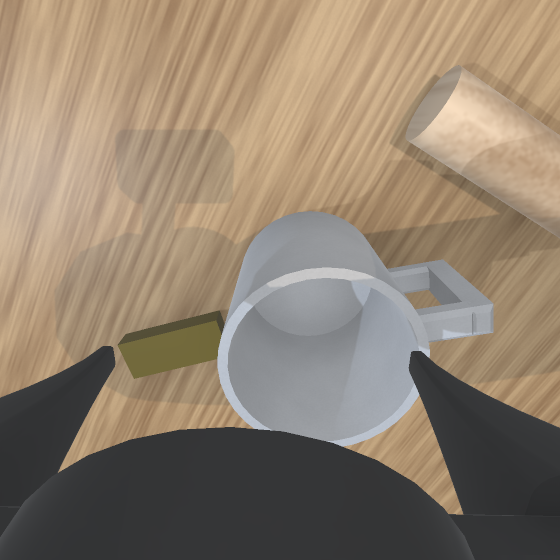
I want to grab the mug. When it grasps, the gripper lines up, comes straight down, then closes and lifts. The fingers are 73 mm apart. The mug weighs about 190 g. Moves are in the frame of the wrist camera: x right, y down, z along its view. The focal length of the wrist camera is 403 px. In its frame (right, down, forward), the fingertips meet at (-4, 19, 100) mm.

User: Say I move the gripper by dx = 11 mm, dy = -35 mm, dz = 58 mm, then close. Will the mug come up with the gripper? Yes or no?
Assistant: No
